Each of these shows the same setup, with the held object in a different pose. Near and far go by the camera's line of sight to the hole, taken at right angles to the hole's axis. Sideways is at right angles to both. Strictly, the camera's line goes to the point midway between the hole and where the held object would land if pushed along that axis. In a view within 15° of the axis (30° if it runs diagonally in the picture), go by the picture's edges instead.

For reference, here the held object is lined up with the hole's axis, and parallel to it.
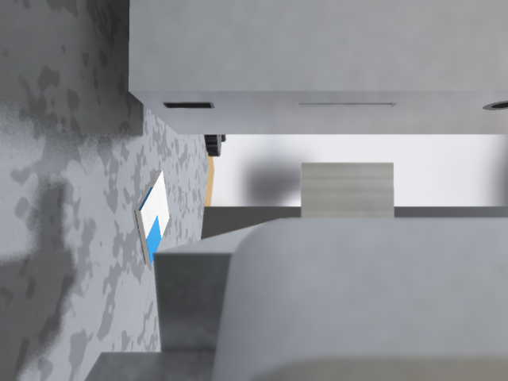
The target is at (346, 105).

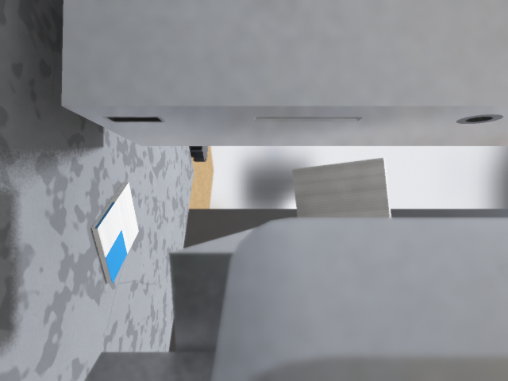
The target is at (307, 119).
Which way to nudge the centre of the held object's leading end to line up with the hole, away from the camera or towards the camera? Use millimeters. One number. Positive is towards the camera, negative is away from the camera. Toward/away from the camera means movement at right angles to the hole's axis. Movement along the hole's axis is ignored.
7.6
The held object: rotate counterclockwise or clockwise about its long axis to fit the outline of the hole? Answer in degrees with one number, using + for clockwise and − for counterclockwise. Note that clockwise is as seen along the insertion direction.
28
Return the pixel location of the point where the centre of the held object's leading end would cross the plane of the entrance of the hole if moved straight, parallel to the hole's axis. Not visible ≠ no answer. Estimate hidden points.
(335, 124)
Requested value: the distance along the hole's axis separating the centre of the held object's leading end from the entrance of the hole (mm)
10.2

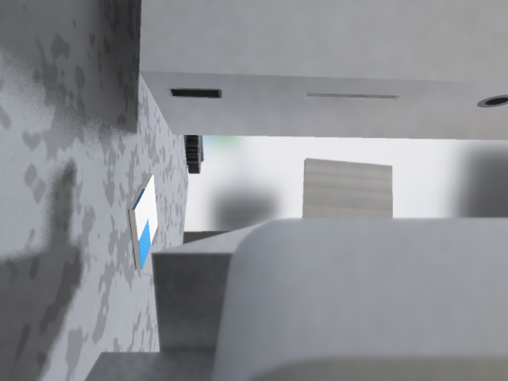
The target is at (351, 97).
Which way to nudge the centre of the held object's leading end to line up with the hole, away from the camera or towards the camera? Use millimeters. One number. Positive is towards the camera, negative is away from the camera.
2.1
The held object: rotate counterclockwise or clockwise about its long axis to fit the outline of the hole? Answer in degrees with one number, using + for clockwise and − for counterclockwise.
-1
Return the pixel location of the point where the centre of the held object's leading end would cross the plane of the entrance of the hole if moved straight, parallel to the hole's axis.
(345, 100)
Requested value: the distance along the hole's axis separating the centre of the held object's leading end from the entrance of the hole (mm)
17.4

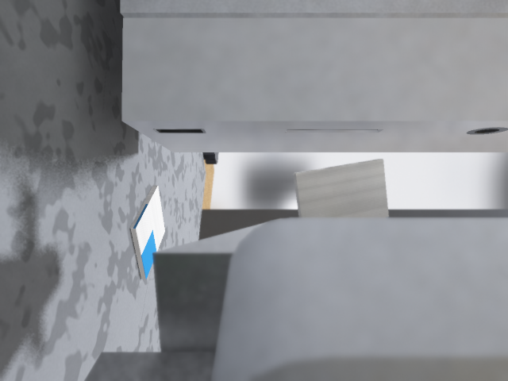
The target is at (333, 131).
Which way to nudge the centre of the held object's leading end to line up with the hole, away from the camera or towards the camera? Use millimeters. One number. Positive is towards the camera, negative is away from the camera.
-6.1
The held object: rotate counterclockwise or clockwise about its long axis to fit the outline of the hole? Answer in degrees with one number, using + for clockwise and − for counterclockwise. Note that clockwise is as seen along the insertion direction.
-12
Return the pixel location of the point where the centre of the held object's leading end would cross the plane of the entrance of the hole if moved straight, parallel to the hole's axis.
(338, 125)
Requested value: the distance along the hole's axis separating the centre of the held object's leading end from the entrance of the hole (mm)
10.2

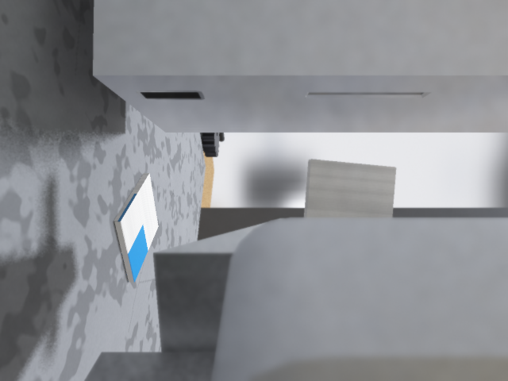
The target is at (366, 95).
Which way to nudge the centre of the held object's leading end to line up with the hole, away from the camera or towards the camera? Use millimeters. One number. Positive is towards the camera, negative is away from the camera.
16.6
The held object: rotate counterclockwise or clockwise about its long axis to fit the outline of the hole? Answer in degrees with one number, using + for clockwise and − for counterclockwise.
-12
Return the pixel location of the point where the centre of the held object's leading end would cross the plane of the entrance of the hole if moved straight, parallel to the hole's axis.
(352, 114)
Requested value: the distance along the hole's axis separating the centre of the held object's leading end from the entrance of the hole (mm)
12.7

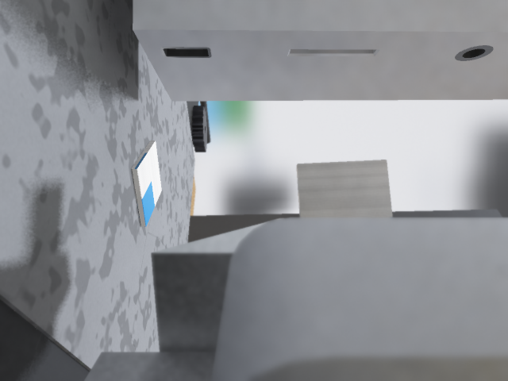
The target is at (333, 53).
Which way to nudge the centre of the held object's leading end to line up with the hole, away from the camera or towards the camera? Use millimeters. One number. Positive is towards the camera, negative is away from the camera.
-3.8
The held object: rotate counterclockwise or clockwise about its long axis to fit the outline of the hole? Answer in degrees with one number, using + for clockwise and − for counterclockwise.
3
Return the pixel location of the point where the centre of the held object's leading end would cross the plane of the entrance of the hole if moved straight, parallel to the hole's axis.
(336, 46)
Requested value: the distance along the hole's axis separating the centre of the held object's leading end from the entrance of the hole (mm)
32.6

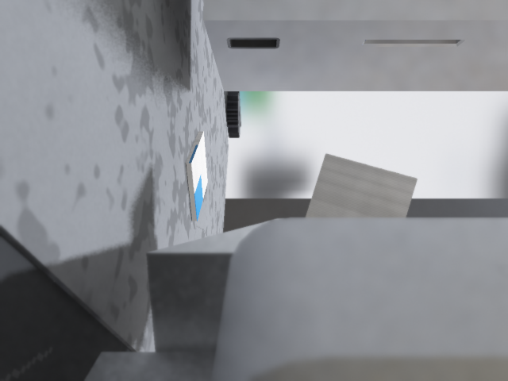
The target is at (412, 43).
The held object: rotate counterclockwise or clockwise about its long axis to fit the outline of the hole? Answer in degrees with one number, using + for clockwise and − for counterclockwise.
12
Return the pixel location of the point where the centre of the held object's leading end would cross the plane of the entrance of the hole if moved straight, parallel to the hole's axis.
(368, 44)
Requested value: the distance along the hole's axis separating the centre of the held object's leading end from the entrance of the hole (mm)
32.4

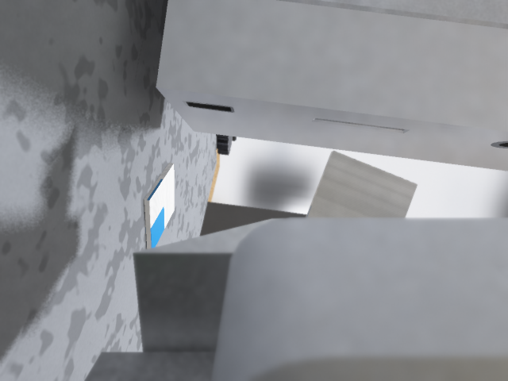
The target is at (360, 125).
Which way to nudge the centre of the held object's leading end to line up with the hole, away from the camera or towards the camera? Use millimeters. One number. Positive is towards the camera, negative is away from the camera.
-2.4
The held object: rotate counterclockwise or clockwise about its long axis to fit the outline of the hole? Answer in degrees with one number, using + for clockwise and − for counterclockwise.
-2
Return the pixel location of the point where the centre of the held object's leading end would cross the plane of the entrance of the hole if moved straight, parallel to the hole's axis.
(379, 124)
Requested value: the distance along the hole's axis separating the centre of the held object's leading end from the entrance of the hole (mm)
11.5
